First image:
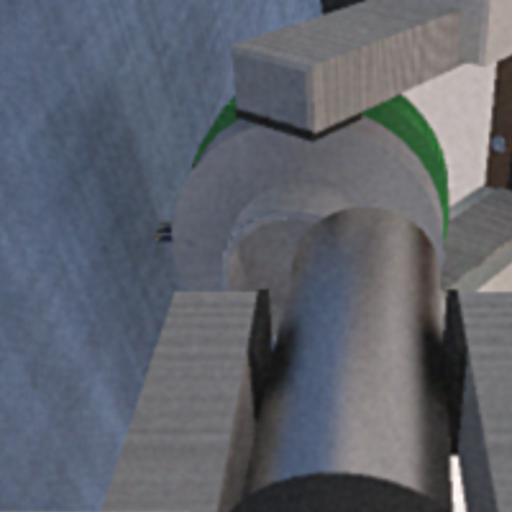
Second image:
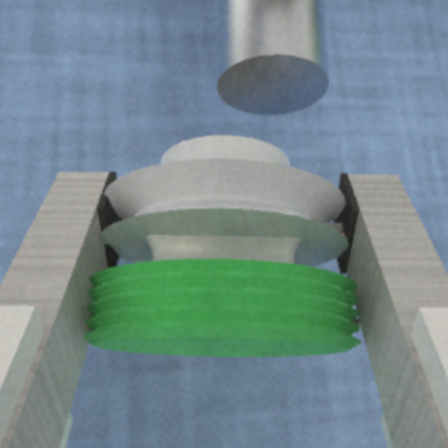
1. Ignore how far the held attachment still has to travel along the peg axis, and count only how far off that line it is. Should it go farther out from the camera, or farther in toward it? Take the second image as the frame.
Farther in toward the camera, 12.9 mm.
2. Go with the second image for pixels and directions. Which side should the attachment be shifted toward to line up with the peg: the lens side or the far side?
the lens side
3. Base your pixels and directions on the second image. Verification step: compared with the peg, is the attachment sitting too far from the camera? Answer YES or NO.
YES
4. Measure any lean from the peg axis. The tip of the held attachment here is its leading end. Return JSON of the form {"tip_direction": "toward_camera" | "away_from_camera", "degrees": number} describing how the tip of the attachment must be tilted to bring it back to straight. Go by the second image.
{"tip_direction": "toward_camera", "degrees": 2}
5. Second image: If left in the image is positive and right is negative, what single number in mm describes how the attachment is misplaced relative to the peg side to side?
+11.1 mm
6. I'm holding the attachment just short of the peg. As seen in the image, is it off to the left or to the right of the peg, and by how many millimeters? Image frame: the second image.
To the left, 11.1 mm
